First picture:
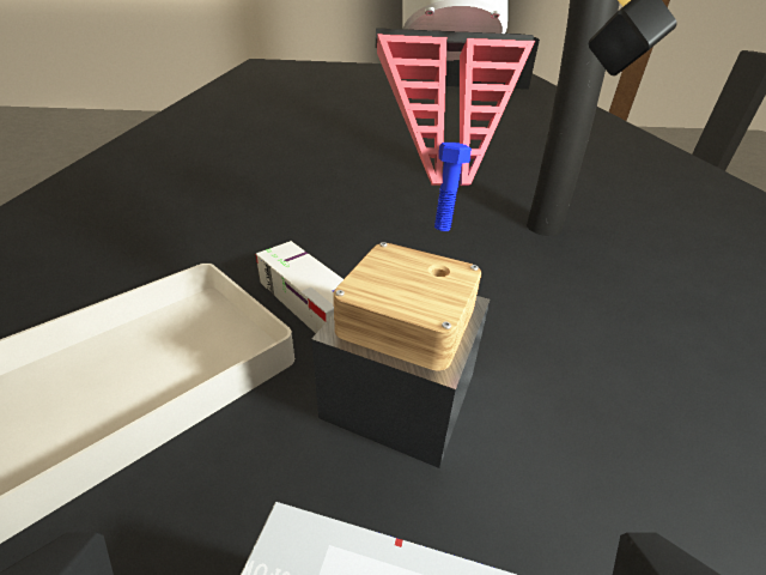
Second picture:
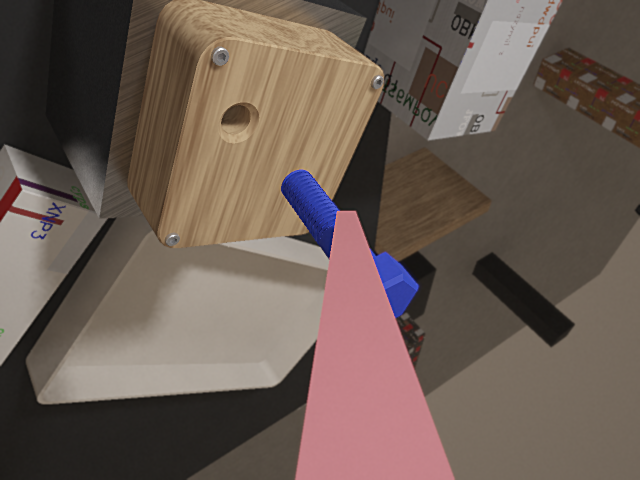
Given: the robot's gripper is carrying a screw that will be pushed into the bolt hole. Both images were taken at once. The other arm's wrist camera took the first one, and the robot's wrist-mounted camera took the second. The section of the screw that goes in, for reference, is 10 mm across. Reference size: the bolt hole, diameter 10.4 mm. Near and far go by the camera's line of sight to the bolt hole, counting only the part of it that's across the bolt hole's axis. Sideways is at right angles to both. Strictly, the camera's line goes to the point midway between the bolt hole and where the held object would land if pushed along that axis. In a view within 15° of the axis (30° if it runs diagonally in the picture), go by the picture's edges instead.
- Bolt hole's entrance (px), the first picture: (439, 270)
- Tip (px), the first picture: (442, 228)
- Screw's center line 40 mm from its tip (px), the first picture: (453, 160)
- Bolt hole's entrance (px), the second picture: (239, 123)
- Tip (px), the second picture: (296, 183)
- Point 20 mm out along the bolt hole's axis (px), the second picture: (270, 157)
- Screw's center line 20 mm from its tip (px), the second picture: (328, 227)
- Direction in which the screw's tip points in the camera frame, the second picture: [-0.46, -0.64, 0.62]
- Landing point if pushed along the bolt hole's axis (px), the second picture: (243, 126)
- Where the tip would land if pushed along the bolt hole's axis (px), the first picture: (436, 271)

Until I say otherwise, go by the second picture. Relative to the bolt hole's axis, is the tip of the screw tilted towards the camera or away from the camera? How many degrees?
Away, 5.7 degrees

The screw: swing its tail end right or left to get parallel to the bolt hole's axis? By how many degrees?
Right, 4.3 degrees

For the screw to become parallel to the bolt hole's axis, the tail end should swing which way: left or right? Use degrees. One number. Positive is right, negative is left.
+4.3

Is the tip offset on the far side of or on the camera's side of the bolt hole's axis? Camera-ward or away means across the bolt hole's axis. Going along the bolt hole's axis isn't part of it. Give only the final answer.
Far side

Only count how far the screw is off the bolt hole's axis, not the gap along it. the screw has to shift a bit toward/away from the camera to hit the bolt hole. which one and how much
toward, 2 mm

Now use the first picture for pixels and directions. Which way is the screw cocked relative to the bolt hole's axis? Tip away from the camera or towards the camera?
Towards

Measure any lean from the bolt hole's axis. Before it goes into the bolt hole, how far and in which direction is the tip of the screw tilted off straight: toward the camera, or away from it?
6.9° toward the camera

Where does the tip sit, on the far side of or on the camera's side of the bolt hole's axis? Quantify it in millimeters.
Camera's side, 2 mm
